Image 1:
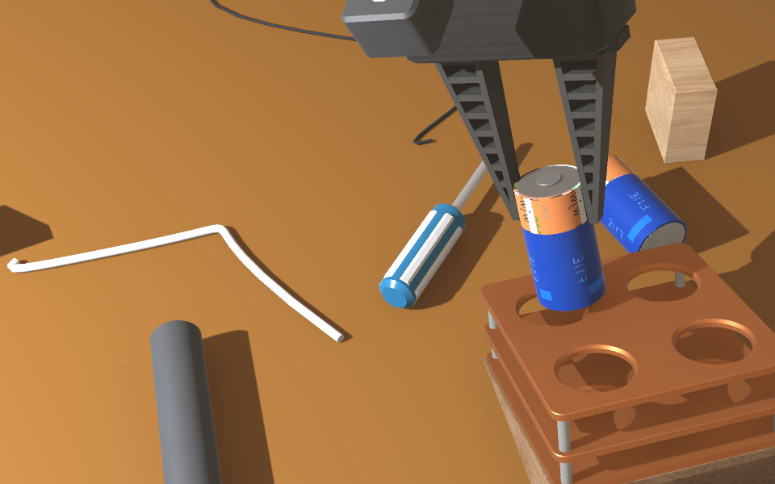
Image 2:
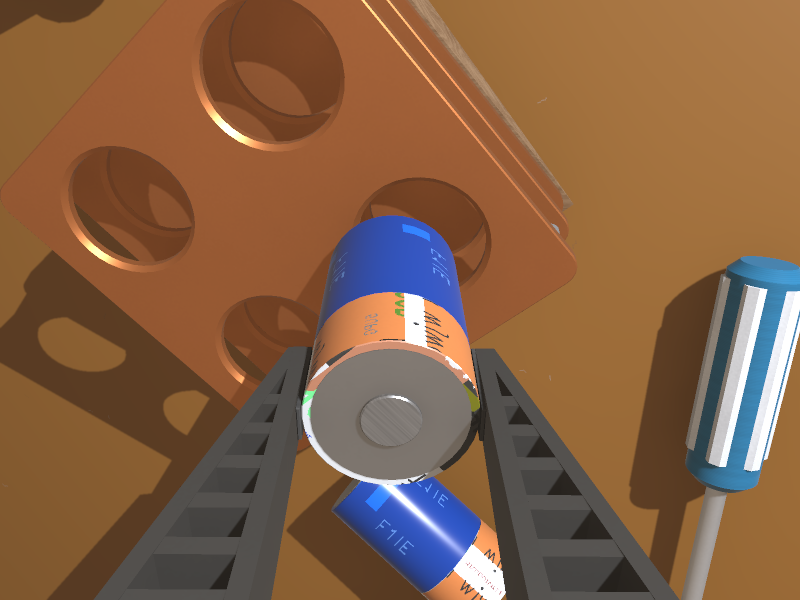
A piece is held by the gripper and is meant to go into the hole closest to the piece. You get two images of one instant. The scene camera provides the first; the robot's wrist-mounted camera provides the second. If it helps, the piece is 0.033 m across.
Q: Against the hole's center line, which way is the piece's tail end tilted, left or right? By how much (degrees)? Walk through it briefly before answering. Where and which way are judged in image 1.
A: Tip at (571, 292)
50 mm back along its center line: (553, 201)
If it were straight, that would be at (566, 199)
The difference has a component of 13.7 px left
At about 2.19 px/mm, that's 13.7 / 2.19 = 6.3 mm
Its tail end leans asin(6.3 / 50) = 7° that way, so its tip points right
Answer: left, 7°

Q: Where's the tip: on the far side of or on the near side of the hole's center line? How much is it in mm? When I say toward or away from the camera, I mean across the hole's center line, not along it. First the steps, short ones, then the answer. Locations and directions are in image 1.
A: Image 1: tip at (571, 292), hole at (553, 305)
Image 2: tip at (392, 274), hole at (420, 243)
Let g be the gap along the axis, d the offset away from image 1's camera, and s the offset to the right in image 1
s ≈ 9.0 mm
In image 1 it looks 6.1 mm out along the axis: 0.85 g + 0.53 d = 6.1
In image 2 it looks -5.8 mm across the axis (right is positive): 0.52 d - 0.85 s = -5.8
Solving: g = 5.0 mm, d = 3.6 mm
Answer: far side, 3.6 mm
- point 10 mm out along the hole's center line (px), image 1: (552, 288)
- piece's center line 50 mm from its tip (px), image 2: (391, 384)
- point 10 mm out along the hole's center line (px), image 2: (417, 261)
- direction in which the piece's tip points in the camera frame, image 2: [0.00, -0.47, 0.88]
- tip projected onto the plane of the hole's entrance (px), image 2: (394, 265)
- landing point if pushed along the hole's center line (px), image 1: (572, 301)

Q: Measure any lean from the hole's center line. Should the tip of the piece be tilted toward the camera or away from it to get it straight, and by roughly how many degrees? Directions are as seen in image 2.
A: Toward the camera, 5°
